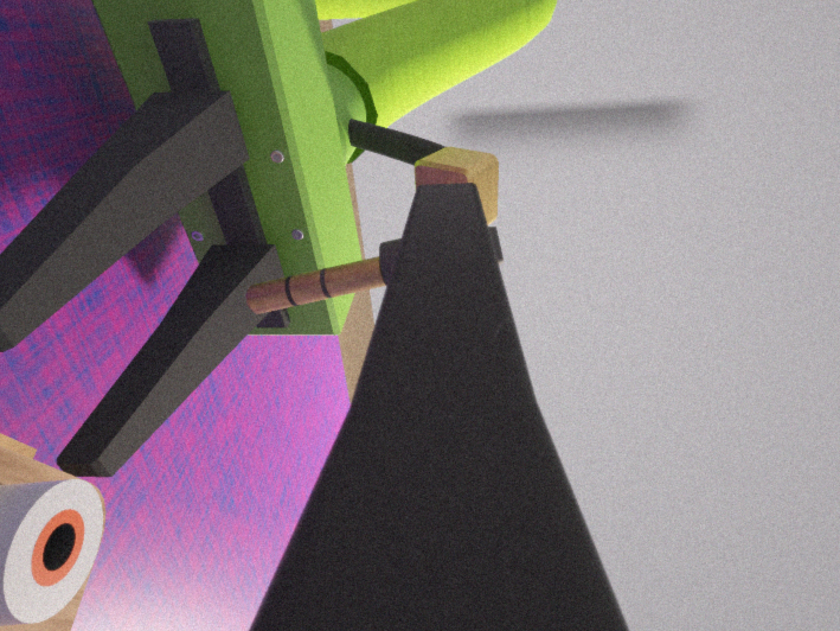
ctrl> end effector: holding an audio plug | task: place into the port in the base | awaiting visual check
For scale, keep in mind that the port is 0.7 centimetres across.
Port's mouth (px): [59, 546]
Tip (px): [251, 300]
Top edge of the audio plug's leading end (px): [251, 290]
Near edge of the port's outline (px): [42, 553]
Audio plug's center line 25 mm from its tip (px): [365, 274]
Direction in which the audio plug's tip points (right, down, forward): [-0.97, 0.22, 0.07]
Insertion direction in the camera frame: [-1.00, 0.07, -0.04]
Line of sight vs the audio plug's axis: 62.0°

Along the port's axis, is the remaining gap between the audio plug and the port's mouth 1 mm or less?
No
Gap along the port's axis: 2.7 cm
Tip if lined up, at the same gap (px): [221, 532]
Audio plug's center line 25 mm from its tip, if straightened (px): [370, 292]
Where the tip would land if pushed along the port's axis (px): [121, 308]

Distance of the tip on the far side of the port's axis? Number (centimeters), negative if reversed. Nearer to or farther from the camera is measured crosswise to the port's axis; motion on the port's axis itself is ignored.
0.8

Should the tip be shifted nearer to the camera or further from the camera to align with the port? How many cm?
0.8 cm nearer

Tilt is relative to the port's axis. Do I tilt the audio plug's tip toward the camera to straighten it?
Yes.

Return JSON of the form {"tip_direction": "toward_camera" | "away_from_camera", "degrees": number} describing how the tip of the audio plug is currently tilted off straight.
{"tip_direction": "away_from_camera", "degrees": 8.2}

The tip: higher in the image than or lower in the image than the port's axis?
Higher

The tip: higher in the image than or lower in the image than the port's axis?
Higher

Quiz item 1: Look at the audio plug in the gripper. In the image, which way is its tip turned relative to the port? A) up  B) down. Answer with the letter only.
B

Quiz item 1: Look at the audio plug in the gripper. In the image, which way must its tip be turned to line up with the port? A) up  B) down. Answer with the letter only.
A
